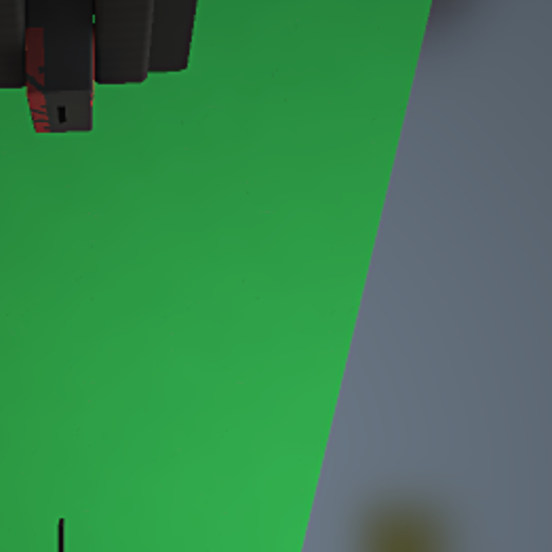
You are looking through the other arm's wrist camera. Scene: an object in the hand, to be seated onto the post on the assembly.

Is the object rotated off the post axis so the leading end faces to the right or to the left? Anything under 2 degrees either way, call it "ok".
ok
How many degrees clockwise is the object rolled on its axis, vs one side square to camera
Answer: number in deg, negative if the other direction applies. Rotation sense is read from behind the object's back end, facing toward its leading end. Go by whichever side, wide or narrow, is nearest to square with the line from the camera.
3
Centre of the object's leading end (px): [61, 114]
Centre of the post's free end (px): [61, 521]
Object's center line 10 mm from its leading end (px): [61, 37]
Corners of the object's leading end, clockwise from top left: [25, 95], [93, 92], [92, 131], [34, 134]
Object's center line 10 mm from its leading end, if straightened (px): [61, 37]
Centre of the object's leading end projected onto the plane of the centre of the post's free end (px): [61, 521]
